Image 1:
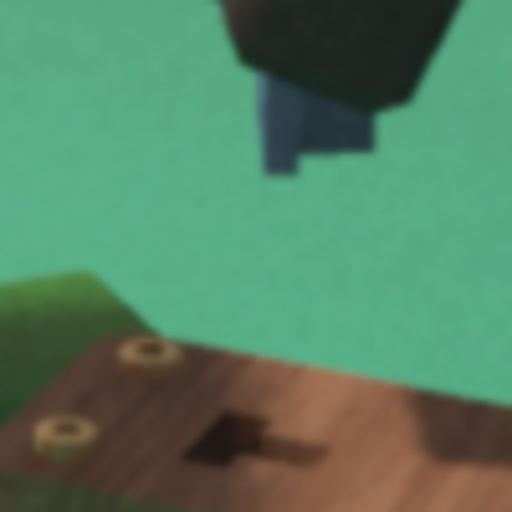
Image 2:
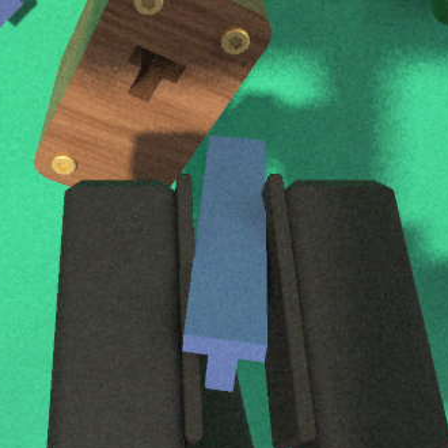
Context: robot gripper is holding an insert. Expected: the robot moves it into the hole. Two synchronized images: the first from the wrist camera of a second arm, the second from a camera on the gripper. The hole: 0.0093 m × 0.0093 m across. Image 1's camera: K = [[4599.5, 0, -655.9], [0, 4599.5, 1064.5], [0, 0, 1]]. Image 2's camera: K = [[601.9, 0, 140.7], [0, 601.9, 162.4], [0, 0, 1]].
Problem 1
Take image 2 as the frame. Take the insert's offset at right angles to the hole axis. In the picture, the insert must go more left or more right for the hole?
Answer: More left

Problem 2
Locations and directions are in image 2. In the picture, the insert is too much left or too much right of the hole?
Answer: Too much right

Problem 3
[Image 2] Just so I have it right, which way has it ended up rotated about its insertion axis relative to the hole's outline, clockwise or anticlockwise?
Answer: Anticlockwise

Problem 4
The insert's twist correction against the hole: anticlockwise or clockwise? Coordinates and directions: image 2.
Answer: The twist correction is clockwise.

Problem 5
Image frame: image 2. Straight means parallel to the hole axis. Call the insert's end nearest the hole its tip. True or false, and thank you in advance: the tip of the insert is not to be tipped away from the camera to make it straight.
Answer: True

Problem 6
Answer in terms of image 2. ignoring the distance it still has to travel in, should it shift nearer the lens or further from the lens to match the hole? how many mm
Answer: nearer the lens, 4.9 mm

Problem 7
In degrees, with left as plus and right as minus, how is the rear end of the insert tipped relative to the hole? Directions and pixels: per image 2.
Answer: +7°

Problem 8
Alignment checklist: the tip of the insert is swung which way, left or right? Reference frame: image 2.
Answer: right

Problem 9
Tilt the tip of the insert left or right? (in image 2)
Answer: Left
